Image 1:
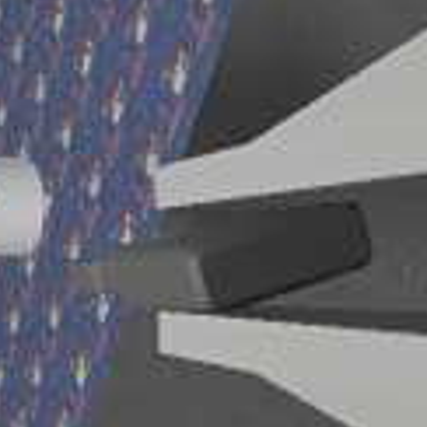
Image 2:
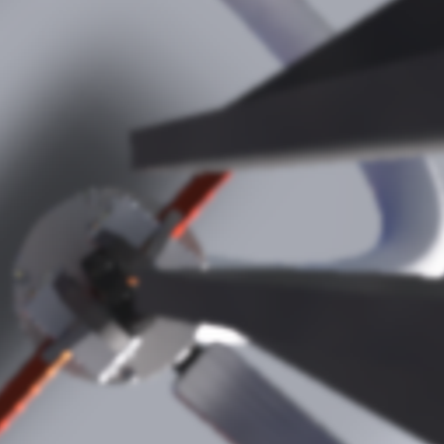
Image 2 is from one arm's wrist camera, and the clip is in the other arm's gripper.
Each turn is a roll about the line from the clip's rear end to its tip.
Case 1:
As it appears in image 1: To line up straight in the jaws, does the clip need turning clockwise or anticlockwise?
clockwise
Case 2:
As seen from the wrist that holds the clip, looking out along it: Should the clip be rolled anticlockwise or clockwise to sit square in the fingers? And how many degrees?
clockwise, 15 degrees
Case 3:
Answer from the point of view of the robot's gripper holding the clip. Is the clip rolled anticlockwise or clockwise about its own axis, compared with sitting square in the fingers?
anticlockwise
